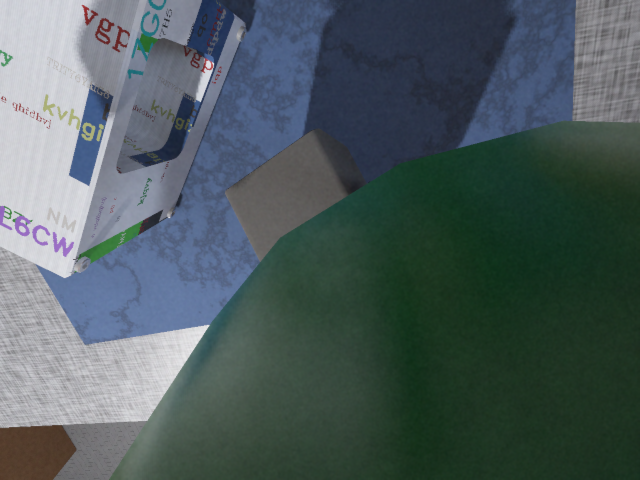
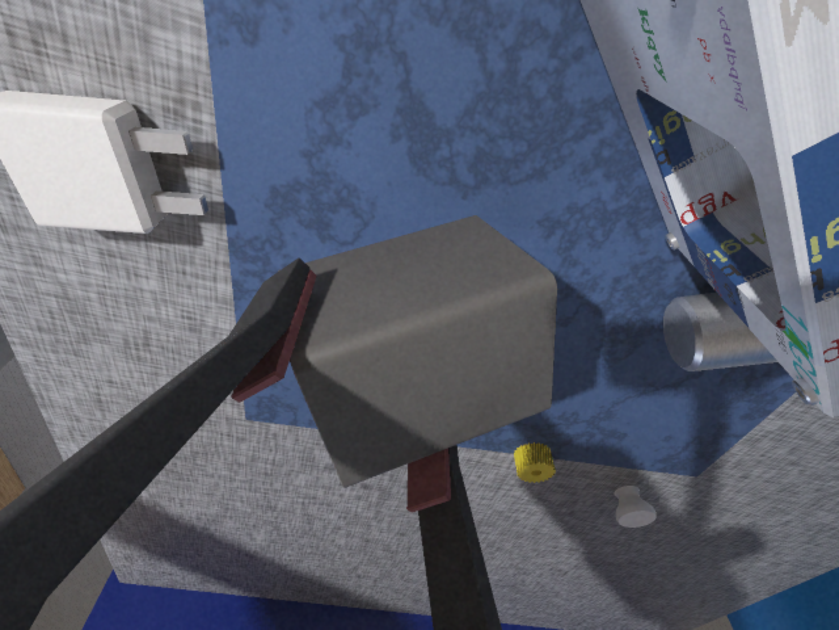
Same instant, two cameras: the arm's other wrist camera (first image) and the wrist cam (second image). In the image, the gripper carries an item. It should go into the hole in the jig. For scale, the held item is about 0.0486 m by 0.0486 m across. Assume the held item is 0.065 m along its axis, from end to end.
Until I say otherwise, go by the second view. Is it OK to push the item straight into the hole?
Not yet. Swing the item's tail end 7.9° down in the image and 33.8° away from the camera, pivoting on its leading end. Shift the item 4.8 mm toward the camera. Then guide it straight in.
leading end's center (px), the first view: (290, 168)
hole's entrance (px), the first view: (170, 111)
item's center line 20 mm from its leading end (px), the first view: (310, 206)
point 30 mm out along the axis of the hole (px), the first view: (232, 146)
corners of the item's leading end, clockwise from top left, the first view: (220, 193), (316, 126), (348, 147), (274, 195)
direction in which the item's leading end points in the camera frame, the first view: [-0.46, -0.88, 0.06]
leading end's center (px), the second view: (510, 308)
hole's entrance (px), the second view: (705, 204)
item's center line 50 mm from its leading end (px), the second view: (359, 358)
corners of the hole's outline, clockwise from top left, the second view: (631, 84), (747, 152), (789, 341), (683, 231)
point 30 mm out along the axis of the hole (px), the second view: (591, 261)
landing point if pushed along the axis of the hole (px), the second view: (703, 211)
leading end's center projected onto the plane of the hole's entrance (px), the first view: (176, 102)
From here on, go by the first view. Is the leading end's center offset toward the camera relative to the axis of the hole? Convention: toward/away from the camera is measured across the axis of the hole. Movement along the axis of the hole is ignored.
no
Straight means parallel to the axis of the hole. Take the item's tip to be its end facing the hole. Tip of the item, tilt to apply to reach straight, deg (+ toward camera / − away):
15.4°
